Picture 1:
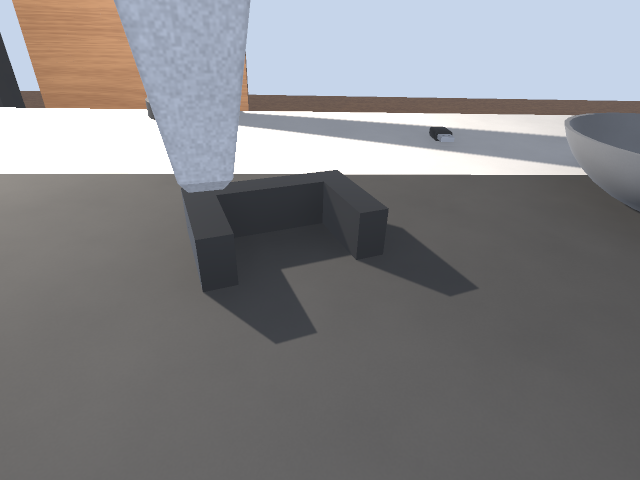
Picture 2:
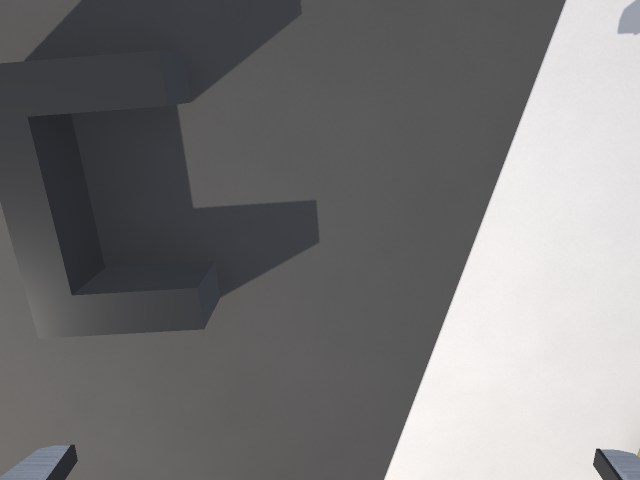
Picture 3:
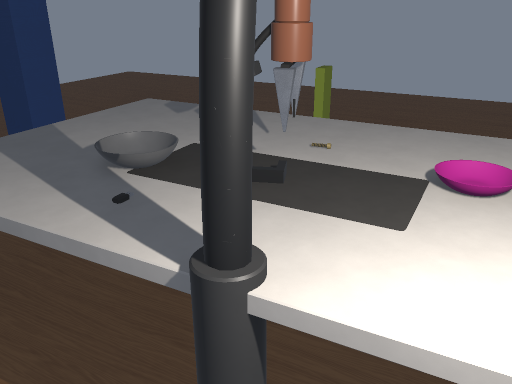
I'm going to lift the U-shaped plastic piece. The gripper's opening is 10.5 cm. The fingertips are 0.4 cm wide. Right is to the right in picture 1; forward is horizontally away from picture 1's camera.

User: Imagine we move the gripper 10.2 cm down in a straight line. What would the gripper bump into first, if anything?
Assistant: The U-shaped plastic piece
